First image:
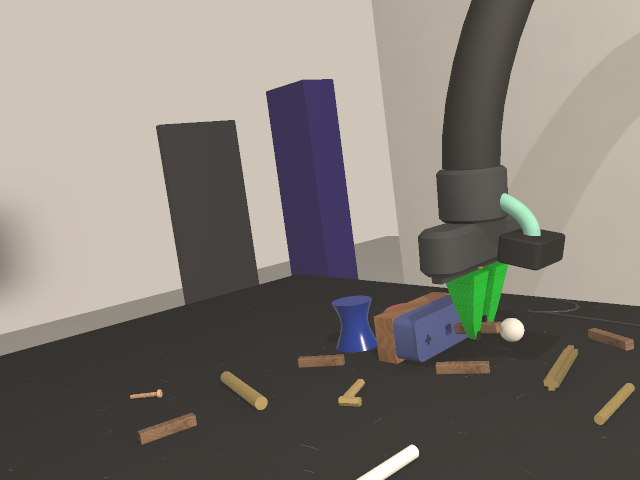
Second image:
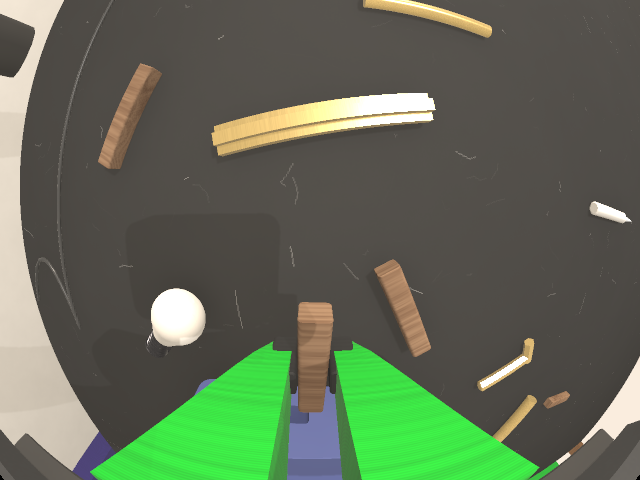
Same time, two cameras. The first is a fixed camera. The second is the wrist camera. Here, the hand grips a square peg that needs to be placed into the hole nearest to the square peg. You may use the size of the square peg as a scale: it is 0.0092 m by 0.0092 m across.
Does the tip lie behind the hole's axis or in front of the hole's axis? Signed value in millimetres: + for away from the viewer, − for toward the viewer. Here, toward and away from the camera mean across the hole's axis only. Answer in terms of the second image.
-4.9
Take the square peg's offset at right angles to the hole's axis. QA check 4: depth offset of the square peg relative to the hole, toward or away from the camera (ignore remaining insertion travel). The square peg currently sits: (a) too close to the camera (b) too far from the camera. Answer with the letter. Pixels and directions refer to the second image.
a
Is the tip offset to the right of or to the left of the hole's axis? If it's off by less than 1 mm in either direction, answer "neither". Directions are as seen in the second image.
Right
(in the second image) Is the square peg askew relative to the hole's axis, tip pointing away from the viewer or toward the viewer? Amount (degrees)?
8° away
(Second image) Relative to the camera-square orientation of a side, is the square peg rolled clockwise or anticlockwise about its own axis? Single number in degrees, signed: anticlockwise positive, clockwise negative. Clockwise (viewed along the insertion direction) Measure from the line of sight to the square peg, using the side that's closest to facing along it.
2
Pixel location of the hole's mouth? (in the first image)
(448, 329)
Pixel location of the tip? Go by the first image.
(457, 328)
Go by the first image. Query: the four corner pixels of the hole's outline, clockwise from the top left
(444, 325), (450, 322), (451, 333), (446, 336)
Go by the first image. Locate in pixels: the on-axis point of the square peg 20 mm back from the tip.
(474, 327)
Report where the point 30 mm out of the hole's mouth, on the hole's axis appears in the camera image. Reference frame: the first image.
(475, 332)
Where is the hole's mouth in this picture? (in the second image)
(296, 414)
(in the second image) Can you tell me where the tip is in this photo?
(310, 402)
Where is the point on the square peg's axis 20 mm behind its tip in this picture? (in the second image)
(312, 371)
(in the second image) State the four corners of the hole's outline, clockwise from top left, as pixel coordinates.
(285, 405), (308, 406), (308, 424), (283, 423)
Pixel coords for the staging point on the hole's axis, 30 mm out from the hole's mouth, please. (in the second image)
(293, 366)
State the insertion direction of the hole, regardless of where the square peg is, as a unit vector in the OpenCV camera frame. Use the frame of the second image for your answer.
[-0.02, 0.98, 0.19]
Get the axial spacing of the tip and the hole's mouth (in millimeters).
14.2
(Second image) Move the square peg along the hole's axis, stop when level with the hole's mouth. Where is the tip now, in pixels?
(310, 422)
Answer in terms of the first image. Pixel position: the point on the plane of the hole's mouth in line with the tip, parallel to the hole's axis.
(444, 326)
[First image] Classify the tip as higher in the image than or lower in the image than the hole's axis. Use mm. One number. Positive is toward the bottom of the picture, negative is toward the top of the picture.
-2.2
